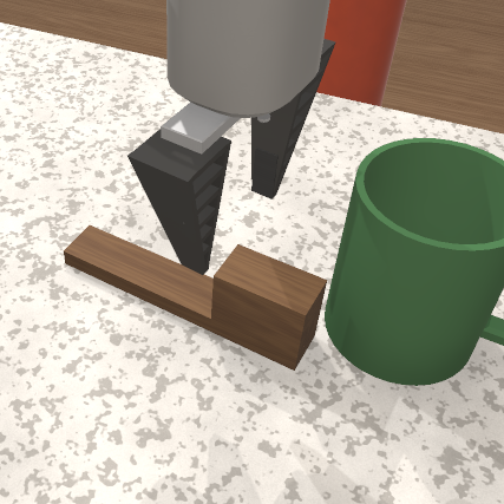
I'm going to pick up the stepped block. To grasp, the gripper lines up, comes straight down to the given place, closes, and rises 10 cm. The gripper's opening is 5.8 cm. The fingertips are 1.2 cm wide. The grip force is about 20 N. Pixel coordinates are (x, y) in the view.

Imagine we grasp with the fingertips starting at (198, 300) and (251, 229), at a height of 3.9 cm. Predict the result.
It's held firmly, and lifts cleanly.
